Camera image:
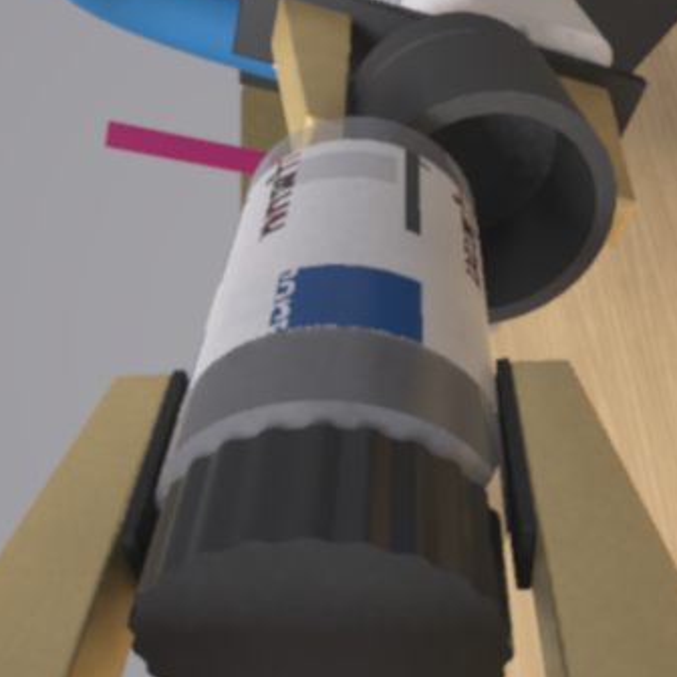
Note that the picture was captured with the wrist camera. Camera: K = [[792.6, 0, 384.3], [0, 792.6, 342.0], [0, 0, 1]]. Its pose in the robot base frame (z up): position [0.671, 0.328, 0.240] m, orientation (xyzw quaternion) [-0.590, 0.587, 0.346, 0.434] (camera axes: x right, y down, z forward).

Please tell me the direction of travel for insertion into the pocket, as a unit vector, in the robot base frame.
[0.69, 0.71, -0.16]

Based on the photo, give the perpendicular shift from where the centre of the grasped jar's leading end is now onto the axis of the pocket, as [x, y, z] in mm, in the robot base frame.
[-1.0, -4.1, -22.5]

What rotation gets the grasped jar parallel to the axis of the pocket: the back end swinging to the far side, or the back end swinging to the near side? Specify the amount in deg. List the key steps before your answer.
Leading end at (360, 217)
50 mm back along its center line: (340, 449)
If it were straight, that would be at (386, 438)
The difference has a component of 2.4 px to the far side
At about 6.28 px/mm, that's 2.4 / 6.28 = 0.4 mm
Its back end leans asin(0.4 / 50) = 0° that way
So: 0°

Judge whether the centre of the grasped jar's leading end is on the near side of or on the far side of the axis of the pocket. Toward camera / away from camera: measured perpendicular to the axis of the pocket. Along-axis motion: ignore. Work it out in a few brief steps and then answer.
Leading end at (360, 217), pocket at (485, 220)
Gap along the axis ≈ 6.9 mm
Pushed straight in, it lands at (358, 197)
Its miss has a component of 53.6 px to the near side
Scale that way ≈ 5.09 px/mm
Offset = 53.6 / 5.09 = 10.5 mm
So: near side

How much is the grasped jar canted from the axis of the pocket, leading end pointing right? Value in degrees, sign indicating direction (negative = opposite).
6

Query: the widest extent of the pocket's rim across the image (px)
227 px

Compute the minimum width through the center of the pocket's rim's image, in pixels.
191 px

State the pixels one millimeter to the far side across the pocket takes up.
4.9

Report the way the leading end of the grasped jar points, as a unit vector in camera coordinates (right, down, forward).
[0.02, -0.65, 0.76]
